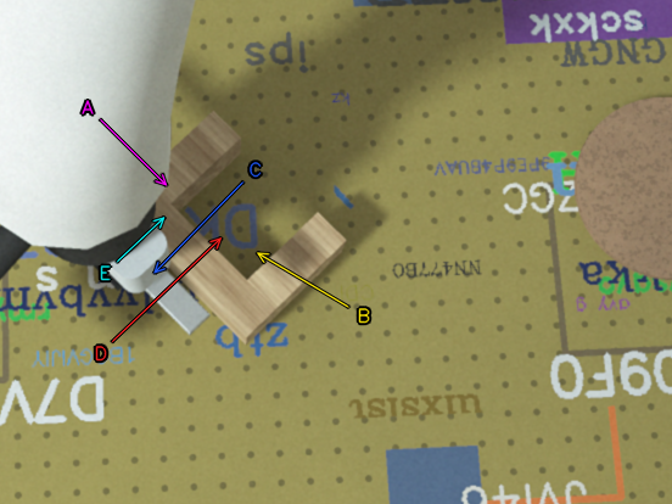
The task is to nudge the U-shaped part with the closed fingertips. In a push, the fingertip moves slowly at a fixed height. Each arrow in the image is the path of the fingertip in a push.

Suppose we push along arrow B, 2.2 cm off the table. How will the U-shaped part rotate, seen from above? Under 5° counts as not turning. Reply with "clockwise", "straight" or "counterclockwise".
straight
